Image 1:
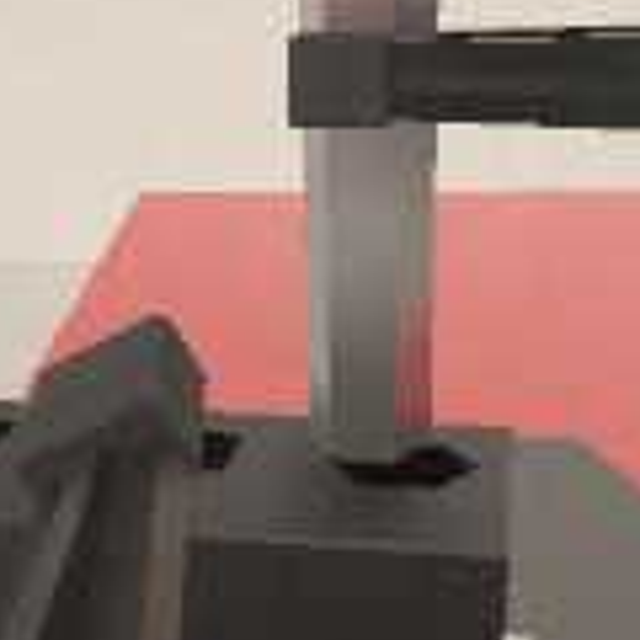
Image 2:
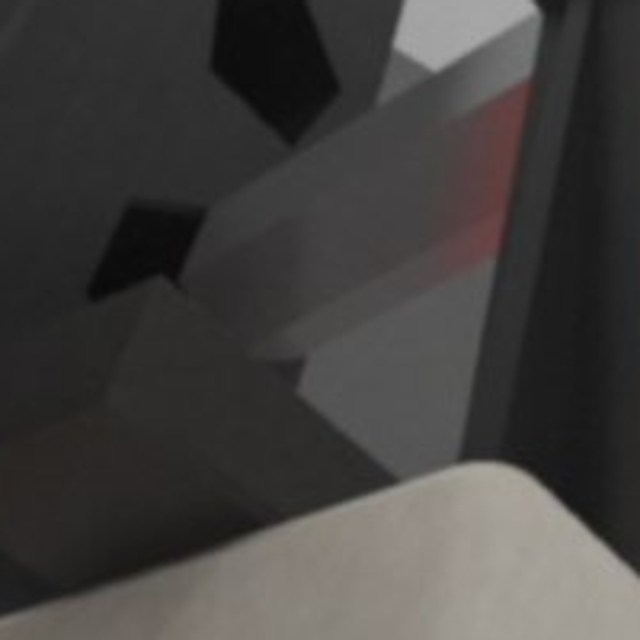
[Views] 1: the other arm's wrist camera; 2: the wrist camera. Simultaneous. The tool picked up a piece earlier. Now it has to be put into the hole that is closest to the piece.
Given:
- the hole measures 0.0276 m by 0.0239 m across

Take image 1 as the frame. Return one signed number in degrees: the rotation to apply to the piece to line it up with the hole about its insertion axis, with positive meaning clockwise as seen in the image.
-2

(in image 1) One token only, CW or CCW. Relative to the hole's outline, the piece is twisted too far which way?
CW

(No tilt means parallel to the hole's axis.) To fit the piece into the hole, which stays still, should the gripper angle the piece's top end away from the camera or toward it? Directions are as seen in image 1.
Angle the top end 7 degrees away from the camera.

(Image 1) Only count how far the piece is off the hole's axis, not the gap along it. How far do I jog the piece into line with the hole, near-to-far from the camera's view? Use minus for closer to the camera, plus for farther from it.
-11 mm

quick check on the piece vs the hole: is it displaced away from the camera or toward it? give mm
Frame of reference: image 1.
away from the camera, 11 mm
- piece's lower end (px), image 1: [370, 436]
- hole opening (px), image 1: [404, 463]
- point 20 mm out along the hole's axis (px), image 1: [406, 366]
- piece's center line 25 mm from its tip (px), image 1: [369, 324]
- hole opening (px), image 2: [177, 295]
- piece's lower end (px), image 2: [252, 283]
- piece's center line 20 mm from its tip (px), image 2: [351, 227]
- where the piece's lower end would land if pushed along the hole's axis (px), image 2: [243, 286]
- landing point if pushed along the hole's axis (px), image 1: [369, 443]

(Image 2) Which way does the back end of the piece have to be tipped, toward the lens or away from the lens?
Away from the lens

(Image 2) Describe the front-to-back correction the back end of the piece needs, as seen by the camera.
Leaning away from the camera
